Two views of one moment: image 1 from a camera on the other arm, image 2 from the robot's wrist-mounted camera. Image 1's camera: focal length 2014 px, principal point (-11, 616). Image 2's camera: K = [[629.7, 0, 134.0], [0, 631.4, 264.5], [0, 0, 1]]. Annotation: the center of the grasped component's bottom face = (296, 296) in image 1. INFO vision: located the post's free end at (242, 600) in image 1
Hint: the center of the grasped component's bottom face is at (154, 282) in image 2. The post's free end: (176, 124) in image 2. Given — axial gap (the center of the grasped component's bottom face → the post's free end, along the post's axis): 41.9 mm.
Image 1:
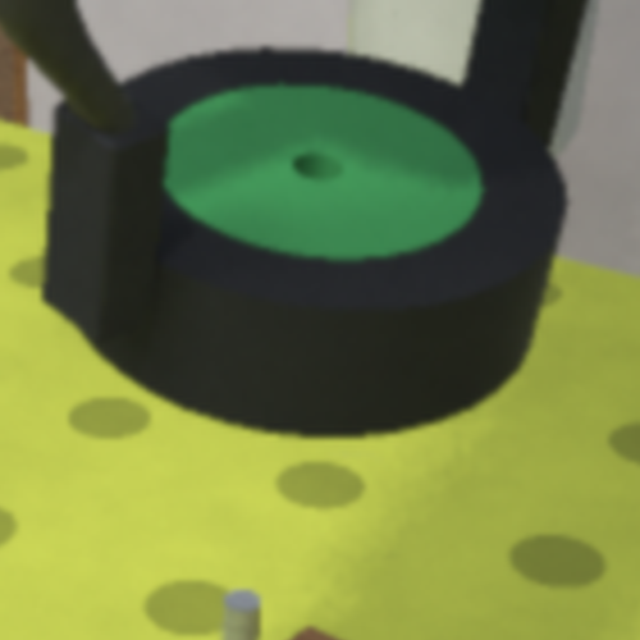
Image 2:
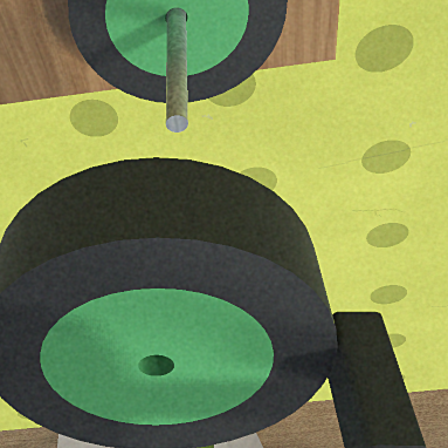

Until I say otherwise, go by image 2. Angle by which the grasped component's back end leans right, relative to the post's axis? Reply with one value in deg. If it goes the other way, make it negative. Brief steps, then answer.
Leading end at (154, 282)
10 mm back along its center line: (155, 329)
If it were straight, that would be at (153, 334)
The difference has a component of 1.9 px right
At about 6.22 px/mm, that's 1.9 / 6.22 = 0.3 mm
Its back end leans asin(0.3 / 10) = 2° that way, so its leading end points left
Answer: 2
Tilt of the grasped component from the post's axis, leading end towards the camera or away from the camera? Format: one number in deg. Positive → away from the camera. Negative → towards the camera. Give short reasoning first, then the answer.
If it were straight, the grasped component would be seen about 56° from end-on
It's seen about 48° from end-on
Its back end leans 56 - 48 = 8° towards the camera, so its leading end points away from the camera
Answer: 8
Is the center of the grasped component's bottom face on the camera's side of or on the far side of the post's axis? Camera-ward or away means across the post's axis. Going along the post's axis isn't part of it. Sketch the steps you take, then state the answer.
Image 2: leading end at (154, 282), post at (176, 124)
Image 1: leading end at (296, 296), post at (242, 600)
Let g be the gap along the axis, d the offset away from image 2's camera, and s the offset to the right in image 2
s ≈ -3.9 mm
In image 2 it looks 26.3 mm out along the axis: 0.67 g + 0.74 d + 0.02 s = 26.3
In image 1 it looks 4.3 mm across the axis (right is positive): -0.72 d - 0.7 s = 4.3
Solving: g = 41.8 mm, d = -2.2 mm
Answer: camera's side
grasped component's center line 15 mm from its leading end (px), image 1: (314, 182)
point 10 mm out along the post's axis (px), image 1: (245, 534)
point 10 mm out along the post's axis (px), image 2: (177, 157)
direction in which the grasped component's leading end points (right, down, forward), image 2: [0.01, -0.72, 0.69]
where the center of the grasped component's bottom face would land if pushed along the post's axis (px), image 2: (158, 116)
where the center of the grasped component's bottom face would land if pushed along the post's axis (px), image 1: (277, 595)
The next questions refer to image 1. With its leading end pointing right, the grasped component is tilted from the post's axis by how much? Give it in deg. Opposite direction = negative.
-5
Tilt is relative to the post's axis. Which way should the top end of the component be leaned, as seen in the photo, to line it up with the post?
Left
